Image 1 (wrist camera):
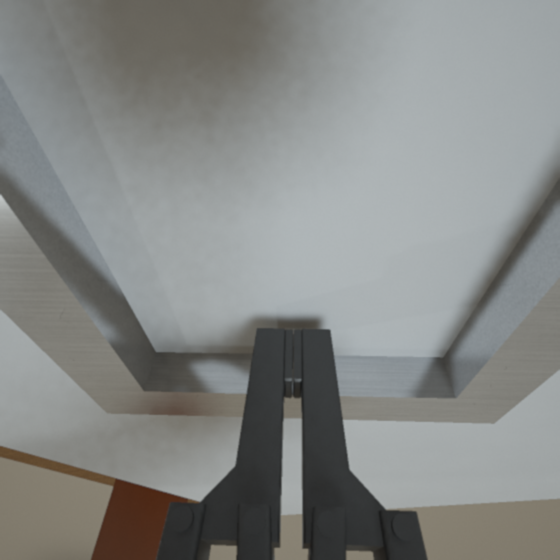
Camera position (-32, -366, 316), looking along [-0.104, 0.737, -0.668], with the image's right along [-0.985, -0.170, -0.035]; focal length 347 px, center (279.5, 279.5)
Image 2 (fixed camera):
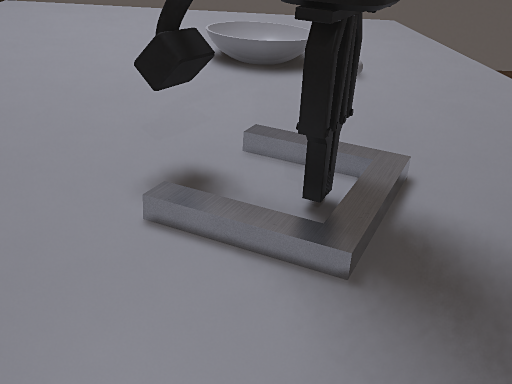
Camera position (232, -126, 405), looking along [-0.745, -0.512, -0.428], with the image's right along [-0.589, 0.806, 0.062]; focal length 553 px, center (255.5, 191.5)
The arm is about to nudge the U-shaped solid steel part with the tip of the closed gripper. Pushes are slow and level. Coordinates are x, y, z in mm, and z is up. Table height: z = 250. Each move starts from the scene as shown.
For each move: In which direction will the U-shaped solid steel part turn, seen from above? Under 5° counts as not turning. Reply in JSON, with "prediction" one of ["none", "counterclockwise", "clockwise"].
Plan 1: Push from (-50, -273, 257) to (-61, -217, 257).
{"prediction": "none"}
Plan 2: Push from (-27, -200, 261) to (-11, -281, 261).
{"prediction": "clockwise"}
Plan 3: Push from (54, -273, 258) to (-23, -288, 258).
{"prediction": "clockwise"}
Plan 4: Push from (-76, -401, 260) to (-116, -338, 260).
{"prediction": "clockwise"}
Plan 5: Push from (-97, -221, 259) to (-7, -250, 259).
{"prediction": "clockwise"}
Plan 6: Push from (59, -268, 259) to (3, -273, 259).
{"prediction": "none"}
